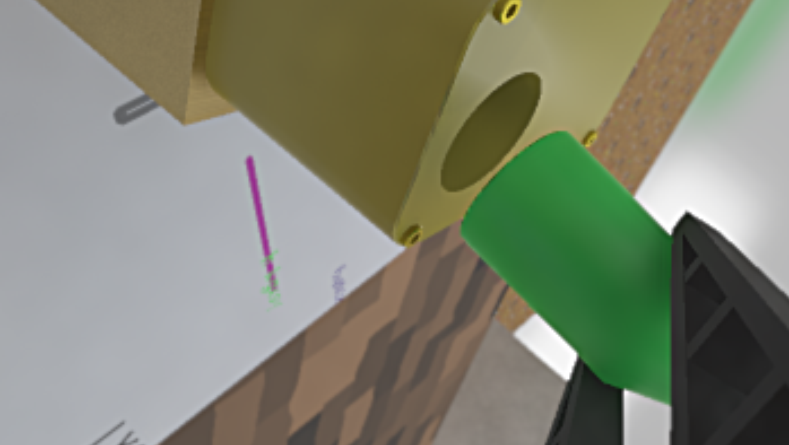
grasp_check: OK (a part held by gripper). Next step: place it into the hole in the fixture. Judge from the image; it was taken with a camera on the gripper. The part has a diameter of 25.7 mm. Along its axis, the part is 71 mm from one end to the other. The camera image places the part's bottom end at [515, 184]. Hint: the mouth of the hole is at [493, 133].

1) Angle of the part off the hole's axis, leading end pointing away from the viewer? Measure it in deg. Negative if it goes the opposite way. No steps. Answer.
-1

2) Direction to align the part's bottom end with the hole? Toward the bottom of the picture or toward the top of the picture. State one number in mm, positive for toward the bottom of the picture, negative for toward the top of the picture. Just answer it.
-4.5

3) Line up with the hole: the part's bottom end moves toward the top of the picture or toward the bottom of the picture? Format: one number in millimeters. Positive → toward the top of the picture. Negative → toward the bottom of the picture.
4.5

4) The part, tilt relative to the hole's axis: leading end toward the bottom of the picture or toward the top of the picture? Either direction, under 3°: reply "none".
Up

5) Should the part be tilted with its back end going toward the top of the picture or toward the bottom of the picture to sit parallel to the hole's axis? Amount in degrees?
Up, 6°

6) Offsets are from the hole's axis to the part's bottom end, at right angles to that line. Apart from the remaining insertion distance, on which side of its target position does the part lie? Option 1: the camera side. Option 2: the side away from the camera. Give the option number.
1

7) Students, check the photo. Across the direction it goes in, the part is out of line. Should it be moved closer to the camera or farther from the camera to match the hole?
Farther

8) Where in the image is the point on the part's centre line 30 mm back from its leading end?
[638, 308]

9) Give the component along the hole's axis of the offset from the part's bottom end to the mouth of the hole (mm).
12.3 mm

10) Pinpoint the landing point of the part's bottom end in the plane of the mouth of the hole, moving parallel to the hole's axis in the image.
[461, 140]

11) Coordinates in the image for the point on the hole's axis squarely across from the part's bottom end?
[543, 174]
